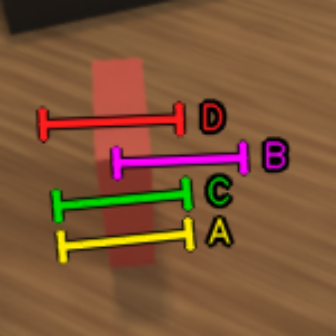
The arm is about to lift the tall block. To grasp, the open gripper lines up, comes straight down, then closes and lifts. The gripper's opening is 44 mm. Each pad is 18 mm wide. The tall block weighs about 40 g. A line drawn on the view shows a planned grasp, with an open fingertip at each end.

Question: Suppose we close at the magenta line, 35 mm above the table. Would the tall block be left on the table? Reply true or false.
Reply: true
